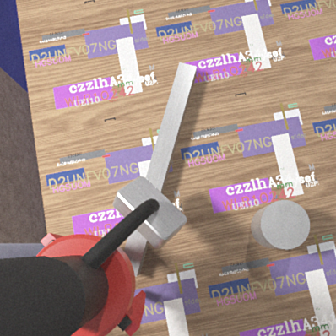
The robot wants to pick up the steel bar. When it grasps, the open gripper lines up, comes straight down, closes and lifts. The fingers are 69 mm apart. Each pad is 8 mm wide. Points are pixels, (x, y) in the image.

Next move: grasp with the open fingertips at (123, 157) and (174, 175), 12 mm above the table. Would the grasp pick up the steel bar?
Yes
